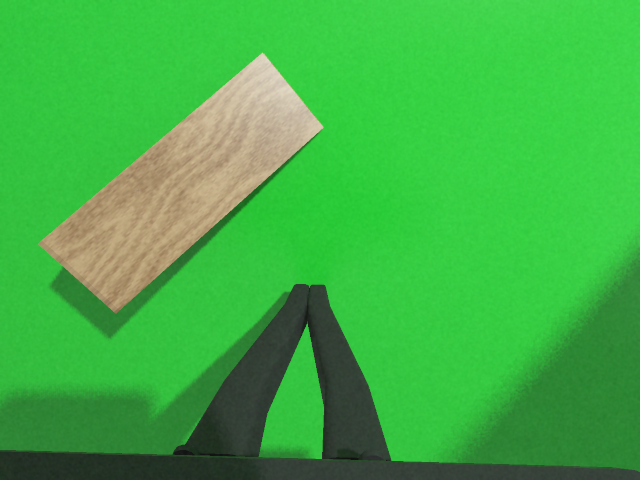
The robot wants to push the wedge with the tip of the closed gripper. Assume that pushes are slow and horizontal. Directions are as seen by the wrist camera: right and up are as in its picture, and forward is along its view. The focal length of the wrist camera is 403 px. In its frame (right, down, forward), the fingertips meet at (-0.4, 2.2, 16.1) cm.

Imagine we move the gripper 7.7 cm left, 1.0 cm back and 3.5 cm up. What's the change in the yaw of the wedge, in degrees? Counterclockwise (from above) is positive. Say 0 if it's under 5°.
-42
